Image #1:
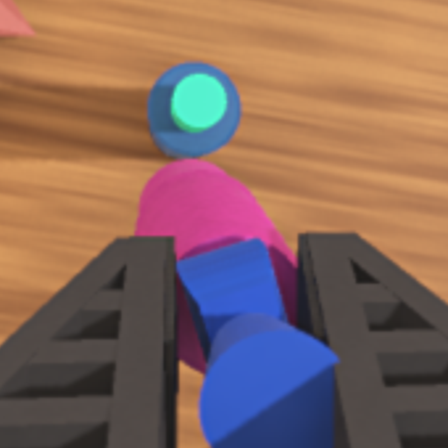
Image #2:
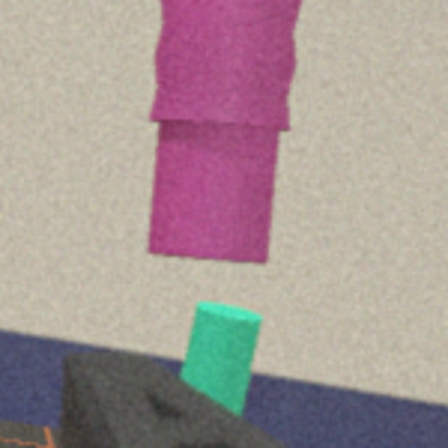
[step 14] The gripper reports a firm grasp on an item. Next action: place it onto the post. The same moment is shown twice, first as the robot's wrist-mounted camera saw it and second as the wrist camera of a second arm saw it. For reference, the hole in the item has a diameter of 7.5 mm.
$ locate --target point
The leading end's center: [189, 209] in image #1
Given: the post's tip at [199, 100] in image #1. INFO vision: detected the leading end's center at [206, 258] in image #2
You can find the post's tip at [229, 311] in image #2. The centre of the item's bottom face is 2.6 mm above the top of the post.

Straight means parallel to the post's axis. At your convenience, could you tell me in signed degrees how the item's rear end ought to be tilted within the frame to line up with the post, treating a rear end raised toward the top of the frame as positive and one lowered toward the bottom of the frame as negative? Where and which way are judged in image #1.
+9.9°
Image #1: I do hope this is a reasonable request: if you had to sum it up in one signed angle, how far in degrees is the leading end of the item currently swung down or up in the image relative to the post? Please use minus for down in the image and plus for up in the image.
+9.9°
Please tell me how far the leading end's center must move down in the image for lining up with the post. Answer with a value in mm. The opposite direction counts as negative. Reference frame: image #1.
-14.1
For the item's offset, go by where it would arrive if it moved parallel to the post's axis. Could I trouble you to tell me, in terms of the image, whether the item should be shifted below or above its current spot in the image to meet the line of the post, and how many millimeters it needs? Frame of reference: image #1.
Above, 14.1 mm
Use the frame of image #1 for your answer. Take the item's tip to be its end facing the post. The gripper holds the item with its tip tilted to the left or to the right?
The tip is tilted to the left.
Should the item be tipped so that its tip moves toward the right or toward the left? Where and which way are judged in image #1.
Its tip should move toward the right.
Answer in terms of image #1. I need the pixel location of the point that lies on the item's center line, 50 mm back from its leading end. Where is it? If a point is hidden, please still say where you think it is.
[237, 317]
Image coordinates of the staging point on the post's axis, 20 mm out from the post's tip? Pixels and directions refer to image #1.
[204, 92]
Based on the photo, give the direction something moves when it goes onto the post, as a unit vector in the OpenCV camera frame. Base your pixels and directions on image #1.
[-0.12, -0.02, 0.99]
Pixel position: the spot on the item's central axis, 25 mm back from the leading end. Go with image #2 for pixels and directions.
[227, 31]
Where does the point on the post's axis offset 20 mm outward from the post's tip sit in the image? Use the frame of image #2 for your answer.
[271, 120]
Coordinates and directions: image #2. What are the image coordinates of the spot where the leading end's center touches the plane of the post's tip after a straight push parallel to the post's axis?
[201, 281]
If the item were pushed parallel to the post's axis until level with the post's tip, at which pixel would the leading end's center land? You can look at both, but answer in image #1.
[189, 209]
